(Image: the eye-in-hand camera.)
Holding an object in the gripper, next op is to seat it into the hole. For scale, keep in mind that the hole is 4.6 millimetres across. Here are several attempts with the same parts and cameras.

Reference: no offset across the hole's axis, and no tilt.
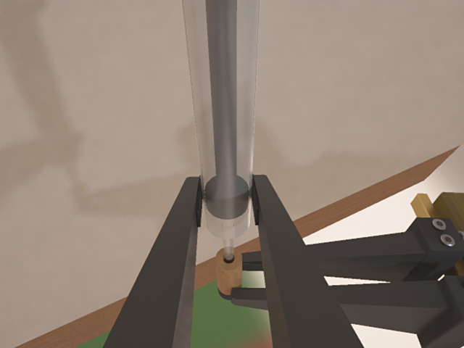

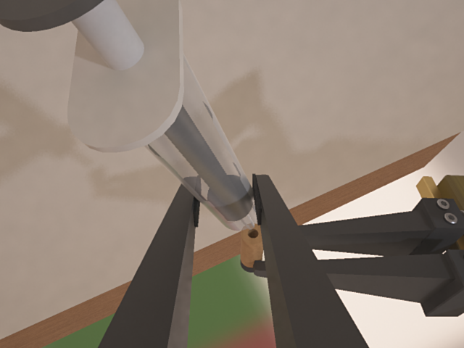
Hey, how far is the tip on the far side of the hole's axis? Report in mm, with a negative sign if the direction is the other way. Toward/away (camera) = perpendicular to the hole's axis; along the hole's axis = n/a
-1
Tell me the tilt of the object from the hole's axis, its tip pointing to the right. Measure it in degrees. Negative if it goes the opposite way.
11
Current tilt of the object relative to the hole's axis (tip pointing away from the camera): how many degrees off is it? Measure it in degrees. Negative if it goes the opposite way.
20
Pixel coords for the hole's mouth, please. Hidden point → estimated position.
[253, 233]

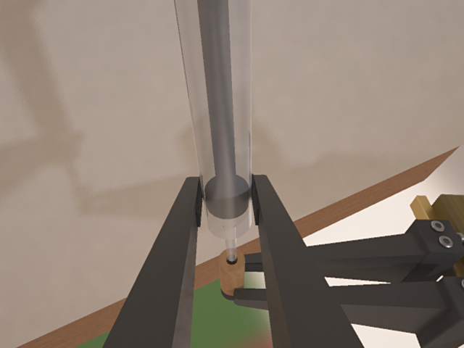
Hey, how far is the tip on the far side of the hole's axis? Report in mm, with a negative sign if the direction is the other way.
-2
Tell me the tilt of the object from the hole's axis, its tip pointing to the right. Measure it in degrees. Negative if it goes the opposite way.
2
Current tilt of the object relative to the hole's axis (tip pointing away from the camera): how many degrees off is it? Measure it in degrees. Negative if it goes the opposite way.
-1
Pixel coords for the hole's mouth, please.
[231, 259]

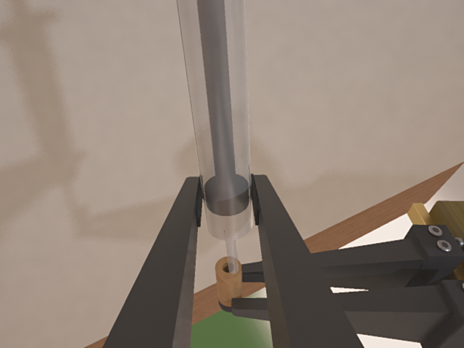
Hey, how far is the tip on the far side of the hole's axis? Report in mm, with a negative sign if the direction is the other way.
-6
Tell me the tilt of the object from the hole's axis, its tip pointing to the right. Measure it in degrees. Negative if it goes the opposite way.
1
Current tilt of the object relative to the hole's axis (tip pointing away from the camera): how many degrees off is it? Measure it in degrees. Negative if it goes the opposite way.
-7
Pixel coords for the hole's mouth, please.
[228, 267]

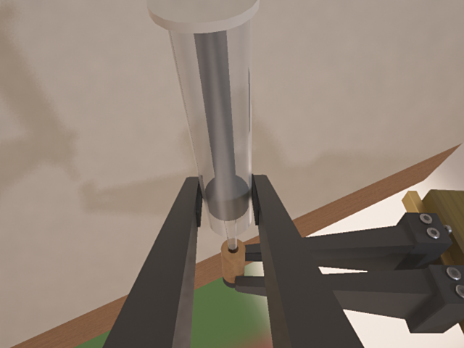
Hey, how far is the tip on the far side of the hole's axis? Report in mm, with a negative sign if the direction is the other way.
-5
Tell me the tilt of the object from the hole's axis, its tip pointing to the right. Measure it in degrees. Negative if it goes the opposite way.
2
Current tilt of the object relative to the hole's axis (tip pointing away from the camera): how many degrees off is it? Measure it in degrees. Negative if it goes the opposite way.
8
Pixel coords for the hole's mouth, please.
[233, 248]

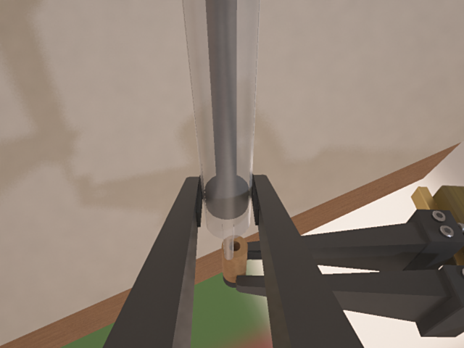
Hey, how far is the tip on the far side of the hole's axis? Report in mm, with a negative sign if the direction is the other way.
-5
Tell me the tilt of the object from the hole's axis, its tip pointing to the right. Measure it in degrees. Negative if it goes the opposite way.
0
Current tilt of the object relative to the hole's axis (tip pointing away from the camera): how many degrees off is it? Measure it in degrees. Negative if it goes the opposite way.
-1
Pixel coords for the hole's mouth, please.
[234, 246]

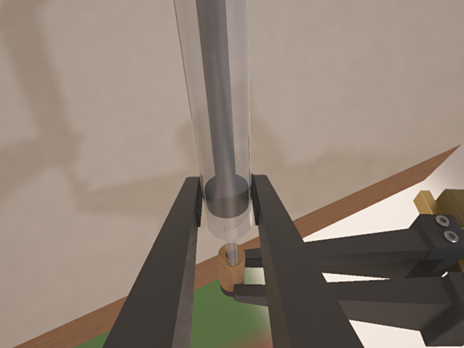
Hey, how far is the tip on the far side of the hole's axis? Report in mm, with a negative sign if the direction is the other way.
-3
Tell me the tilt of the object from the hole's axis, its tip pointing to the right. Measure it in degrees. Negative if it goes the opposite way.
2
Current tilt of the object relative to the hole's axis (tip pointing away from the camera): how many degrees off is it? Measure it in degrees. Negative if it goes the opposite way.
-4
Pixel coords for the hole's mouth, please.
[231, 254]

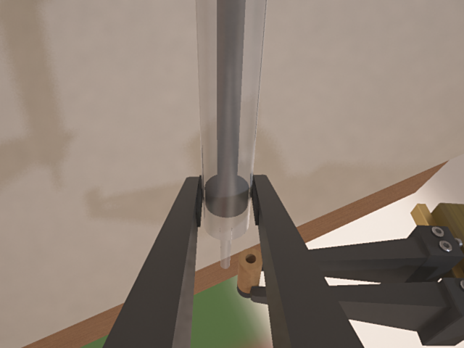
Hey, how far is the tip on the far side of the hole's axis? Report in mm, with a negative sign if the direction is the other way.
-12
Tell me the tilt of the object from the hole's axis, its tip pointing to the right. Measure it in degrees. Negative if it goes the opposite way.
0
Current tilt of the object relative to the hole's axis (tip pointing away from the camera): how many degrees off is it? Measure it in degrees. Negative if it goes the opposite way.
-5
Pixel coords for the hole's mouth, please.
[250, 258]
